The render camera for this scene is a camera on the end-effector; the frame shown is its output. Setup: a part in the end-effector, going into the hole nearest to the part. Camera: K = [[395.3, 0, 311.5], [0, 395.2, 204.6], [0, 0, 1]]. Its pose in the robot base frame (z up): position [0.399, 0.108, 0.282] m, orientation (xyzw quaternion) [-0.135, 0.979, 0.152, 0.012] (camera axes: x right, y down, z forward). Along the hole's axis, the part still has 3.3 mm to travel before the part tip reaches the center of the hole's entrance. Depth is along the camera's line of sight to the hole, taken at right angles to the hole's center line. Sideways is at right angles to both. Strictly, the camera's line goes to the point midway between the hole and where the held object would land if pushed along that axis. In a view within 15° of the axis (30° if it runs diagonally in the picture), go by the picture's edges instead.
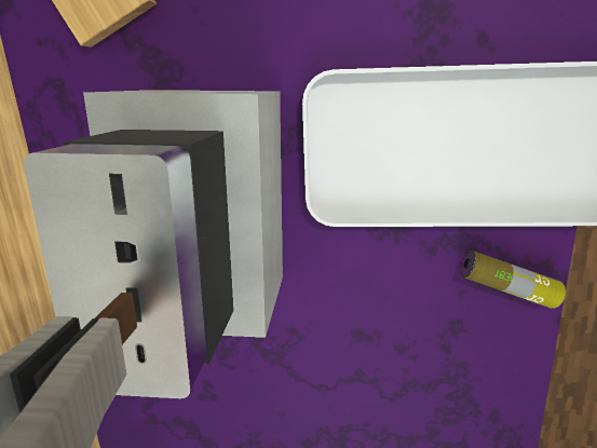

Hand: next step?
It's lined up and straight, so slide it straight in.

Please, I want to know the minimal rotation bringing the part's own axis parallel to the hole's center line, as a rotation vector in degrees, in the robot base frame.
[0, 0, 0]

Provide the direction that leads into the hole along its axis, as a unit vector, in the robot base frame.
[0.00, 0.00, -1.00]

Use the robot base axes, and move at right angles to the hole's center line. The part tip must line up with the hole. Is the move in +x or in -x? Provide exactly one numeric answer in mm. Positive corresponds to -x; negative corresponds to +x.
0.0
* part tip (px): (129, 309)
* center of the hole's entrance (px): (133, 305)
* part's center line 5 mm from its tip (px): (122, 316)
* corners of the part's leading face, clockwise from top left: (121, 292), (132, 292), (137, 326), (126, 326)
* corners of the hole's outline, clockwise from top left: (125, 287), (137, 288), (142, 322), (130, 321)
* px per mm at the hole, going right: 2.6
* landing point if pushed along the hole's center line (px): (133, 305)
